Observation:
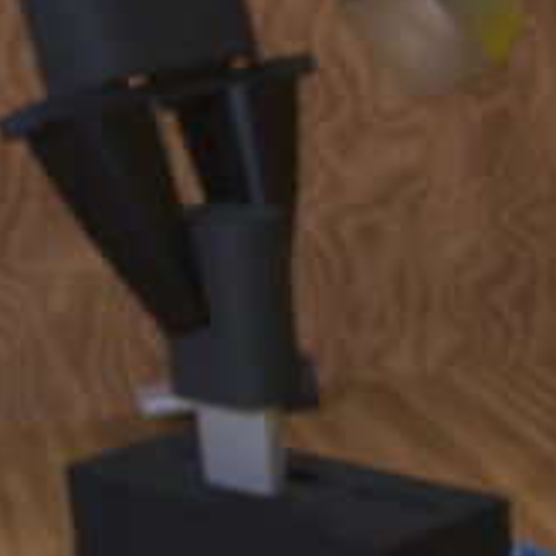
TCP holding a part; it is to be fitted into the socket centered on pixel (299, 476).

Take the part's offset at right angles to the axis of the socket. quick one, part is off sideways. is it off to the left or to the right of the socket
to the left
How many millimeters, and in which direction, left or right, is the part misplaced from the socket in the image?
14.6 mm, left
